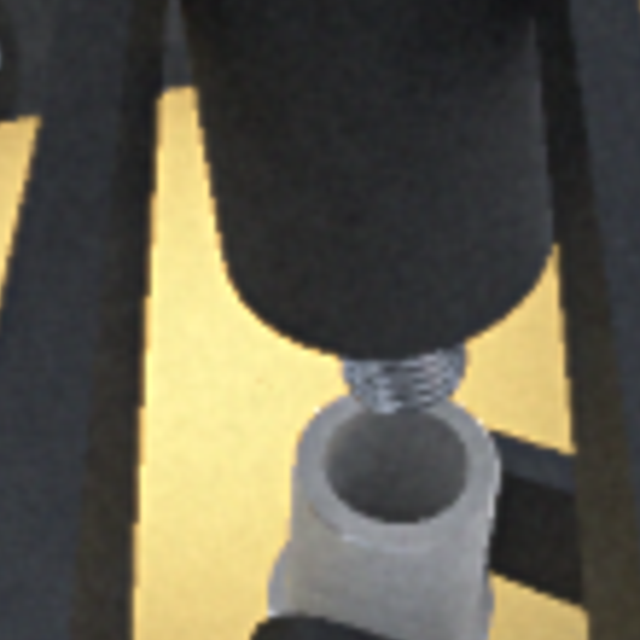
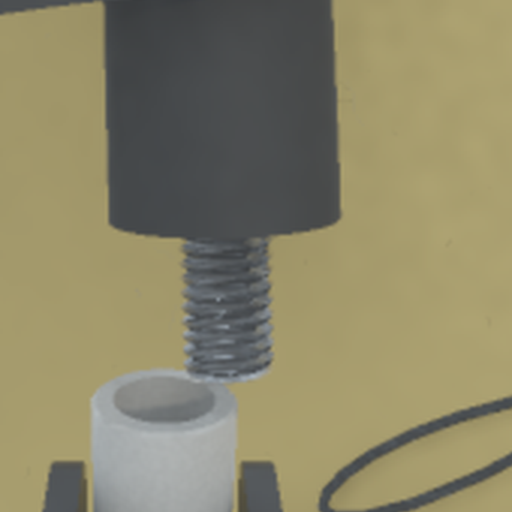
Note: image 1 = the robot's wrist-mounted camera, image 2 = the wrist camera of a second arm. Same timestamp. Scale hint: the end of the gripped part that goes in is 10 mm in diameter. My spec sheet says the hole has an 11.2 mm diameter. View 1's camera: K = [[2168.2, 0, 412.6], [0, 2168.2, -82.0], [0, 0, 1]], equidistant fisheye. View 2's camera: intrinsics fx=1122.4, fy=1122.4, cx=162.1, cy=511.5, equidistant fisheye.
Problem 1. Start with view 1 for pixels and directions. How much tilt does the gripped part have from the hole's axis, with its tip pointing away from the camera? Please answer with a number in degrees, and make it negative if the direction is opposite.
1

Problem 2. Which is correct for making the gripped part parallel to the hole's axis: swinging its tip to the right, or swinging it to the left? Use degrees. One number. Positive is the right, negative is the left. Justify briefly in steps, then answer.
Tip at (404, 368)
30 mm back along its center line: (371, 100)
If it were straight, that would be at (436, 97)
The difference has a component of 63.5 px to the left
At about 14.84 px/mm, that's 63.5 / 14.84 = 4.3 mm
Its tail end leans asin(4.3 / 30) = 8° that way, so its tip points to the right
Answer: -8

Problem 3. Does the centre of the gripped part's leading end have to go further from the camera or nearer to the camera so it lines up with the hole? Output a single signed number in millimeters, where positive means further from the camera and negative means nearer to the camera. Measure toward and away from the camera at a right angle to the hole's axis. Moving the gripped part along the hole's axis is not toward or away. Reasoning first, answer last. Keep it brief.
View 1: tip at (404, 368), hole at (396, 463)
View 2: tip at (228, 370), hole at (164, 399)
Let g be the gap along the axis, d the offset away from view 1's camera, and s the offset to the right in view 1
s ≈ -0.3 mm
In view 1 it looks 7.4 mm out along the axis: 0.58 g + 0.82 d = 7.4
In view 2 it looks 3.2 mm out along the axis: 0.89 g + 0.1 d - 0.44 s = 3.2
Solving: g = 2.6 mm, d = 7.2 mm
Answer: -7.2

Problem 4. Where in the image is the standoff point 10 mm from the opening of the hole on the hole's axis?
(406, 385)

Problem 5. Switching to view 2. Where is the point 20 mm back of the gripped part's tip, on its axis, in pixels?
(224, 187)

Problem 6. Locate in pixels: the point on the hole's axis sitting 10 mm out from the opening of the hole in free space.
(165, 313)

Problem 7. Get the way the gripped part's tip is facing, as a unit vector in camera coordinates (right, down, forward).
[0.04, 0.91, 0.42]

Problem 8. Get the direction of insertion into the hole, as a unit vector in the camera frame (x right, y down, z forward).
[-0.01, 0.84, 0.54]

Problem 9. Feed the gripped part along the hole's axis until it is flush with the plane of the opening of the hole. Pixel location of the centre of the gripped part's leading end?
(228, 392)

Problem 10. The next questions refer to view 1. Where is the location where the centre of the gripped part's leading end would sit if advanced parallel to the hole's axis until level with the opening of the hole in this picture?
(402, 389)

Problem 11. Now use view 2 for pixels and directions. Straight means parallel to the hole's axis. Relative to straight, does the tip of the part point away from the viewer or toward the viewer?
toward

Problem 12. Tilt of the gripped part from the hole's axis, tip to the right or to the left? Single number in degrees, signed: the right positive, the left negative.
3

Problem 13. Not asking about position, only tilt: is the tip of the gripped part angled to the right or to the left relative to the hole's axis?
right

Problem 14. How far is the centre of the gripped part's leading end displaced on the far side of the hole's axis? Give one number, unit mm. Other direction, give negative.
2.0

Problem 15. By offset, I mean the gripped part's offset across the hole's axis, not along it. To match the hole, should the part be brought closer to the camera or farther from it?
Closer
